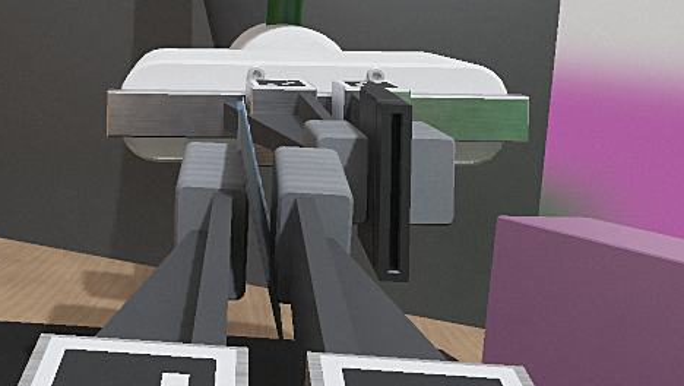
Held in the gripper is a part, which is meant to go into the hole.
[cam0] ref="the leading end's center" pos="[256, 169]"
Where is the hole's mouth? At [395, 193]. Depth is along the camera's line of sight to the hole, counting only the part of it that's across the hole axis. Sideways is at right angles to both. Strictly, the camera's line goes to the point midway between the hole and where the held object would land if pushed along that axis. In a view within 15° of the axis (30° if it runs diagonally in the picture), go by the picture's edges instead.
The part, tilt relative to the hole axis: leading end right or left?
Right
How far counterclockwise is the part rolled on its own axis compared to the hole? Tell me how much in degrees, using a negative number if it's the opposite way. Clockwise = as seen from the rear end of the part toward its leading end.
13
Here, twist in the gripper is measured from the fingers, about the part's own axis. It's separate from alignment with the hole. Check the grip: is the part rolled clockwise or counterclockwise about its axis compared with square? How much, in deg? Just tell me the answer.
Counterclockwise, 14°
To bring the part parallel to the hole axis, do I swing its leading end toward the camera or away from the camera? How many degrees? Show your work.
Leading end at [256, 169]
30 mm back along its center line: [260, 241]
If it were straight, that would be at [260, 224]
The difference has a component of 15.3 px away from the camera
At about 7.74 px/mm, that's 15.3 / 7.74 = 2.0 mm
Its rear end leans asin(2.0 / 30) = 4° that way, so its leading end points toward the camera
=> Away, 4°
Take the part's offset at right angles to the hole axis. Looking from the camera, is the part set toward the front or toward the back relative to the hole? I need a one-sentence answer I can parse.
It is set toward the front.
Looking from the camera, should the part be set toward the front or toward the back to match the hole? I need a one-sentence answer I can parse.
It should be set toward the back.
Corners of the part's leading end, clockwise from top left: [238, 98], [242, 97], [274, 240], [269, 241]
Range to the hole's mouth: 13.4 cm
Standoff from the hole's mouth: 1.0 mm
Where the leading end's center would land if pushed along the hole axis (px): [256, 168]
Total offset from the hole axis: 23.8 mm
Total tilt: 4°
